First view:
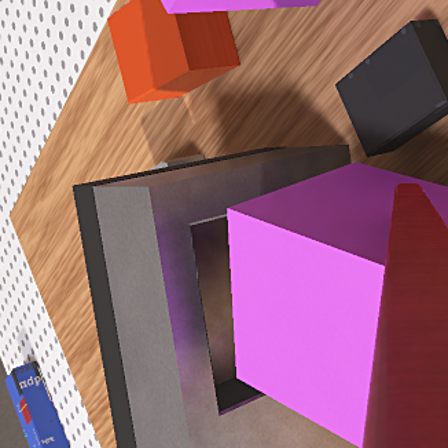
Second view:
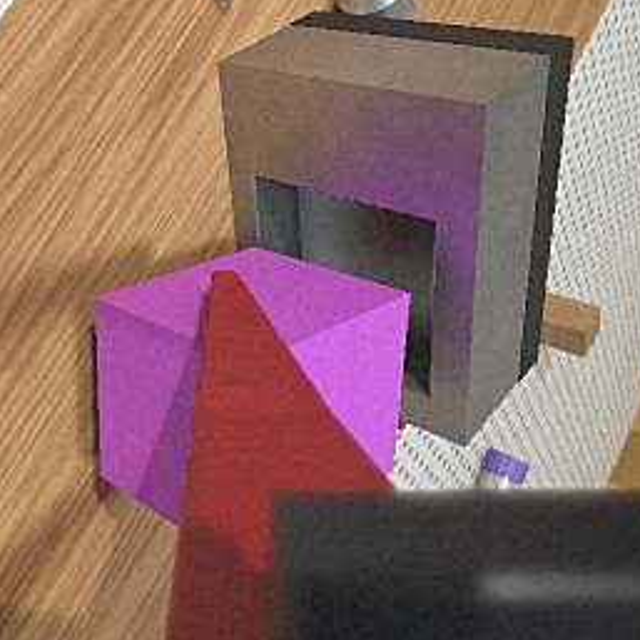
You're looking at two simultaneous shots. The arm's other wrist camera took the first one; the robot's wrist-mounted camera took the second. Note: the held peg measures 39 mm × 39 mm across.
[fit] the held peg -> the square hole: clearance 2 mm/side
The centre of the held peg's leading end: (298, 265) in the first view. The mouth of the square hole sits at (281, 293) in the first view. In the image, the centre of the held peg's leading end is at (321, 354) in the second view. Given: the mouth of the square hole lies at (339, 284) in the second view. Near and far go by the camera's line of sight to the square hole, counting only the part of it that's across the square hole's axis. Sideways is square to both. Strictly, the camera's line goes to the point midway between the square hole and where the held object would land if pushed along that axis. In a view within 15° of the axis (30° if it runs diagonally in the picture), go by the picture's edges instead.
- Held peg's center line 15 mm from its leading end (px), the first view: (348, 285)
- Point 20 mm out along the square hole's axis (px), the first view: (336, 302)
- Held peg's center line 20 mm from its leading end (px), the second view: (258, 383)
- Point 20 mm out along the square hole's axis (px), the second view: (284, 330)
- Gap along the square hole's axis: 13.3 mm
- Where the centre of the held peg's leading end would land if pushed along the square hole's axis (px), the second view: (355, 323)
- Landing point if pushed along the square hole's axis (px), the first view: (262, 261)
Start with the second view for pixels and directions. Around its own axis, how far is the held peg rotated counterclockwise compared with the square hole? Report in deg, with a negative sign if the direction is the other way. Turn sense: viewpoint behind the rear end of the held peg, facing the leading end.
3.7
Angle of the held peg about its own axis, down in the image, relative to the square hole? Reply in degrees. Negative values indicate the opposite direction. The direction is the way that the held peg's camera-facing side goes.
-3.7
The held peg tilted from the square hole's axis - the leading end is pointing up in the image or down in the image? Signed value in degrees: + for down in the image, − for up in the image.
11.8
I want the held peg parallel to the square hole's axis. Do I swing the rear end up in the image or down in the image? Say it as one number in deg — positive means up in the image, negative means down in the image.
-11.8
